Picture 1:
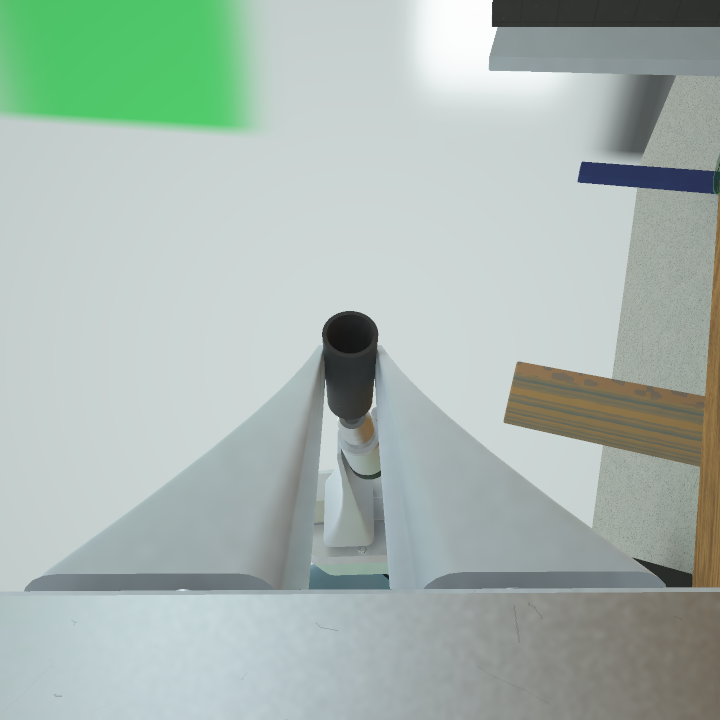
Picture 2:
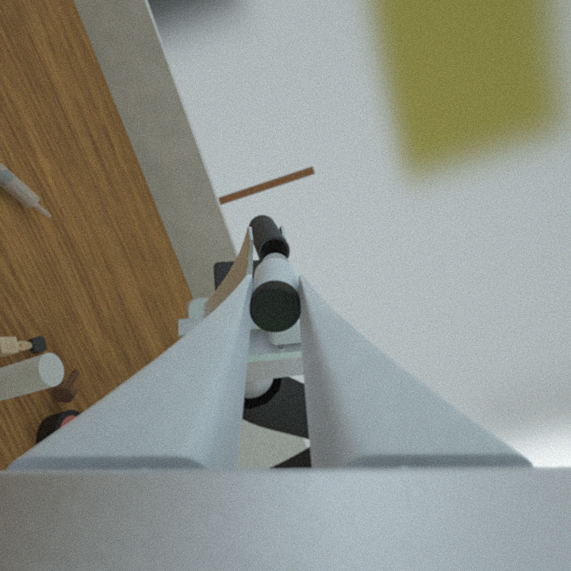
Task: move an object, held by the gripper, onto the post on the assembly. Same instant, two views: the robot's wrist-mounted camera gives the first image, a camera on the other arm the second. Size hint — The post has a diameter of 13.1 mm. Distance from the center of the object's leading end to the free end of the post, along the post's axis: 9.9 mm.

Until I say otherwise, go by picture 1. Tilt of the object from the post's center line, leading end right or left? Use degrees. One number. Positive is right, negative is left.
-9.3
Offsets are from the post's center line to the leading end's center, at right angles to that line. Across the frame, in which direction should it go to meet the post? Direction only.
left
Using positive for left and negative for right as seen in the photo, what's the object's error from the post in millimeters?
-1 mm
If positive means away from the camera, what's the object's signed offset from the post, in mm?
+2 mm
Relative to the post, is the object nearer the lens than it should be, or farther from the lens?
Farther
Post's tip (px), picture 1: (352, 416)
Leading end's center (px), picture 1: (350, 399)
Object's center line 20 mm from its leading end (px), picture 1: (350, 371)
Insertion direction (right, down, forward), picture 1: [0.15, 0.51, 0.85]
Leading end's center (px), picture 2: (274, 252)
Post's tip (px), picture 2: (275, 263)
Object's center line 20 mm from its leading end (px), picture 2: (267, 239)
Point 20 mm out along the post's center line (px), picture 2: (275, 249)
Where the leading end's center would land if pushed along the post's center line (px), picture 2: (273, 259)
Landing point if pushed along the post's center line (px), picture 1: (354, 411)
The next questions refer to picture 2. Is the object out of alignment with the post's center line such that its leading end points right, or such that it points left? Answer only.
Right
